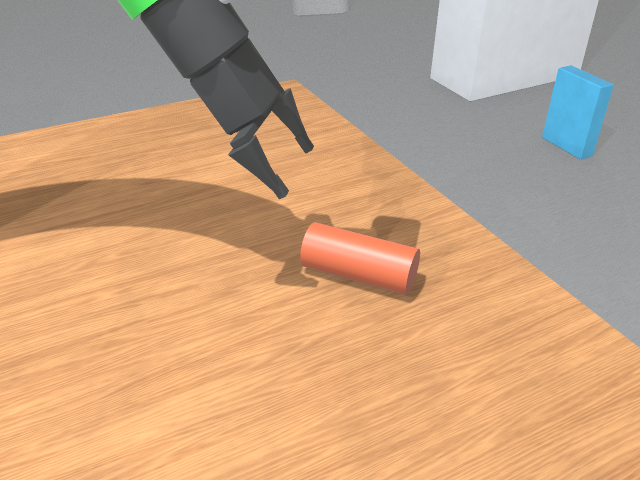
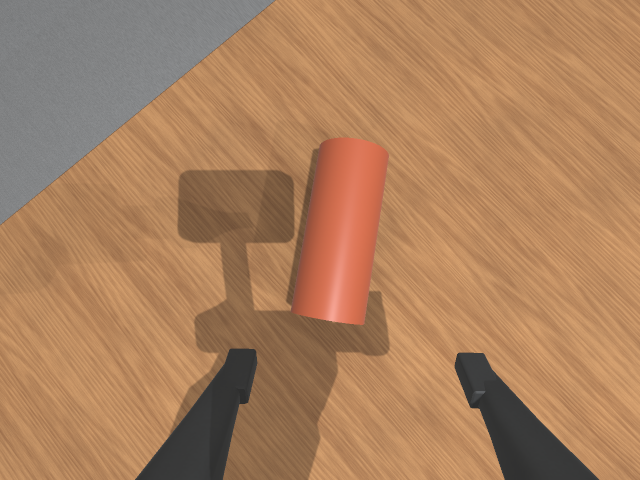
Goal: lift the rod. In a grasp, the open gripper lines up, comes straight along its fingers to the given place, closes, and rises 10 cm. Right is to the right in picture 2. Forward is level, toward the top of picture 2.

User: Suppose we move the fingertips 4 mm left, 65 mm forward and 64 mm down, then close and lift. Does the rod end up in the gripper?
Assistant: No.
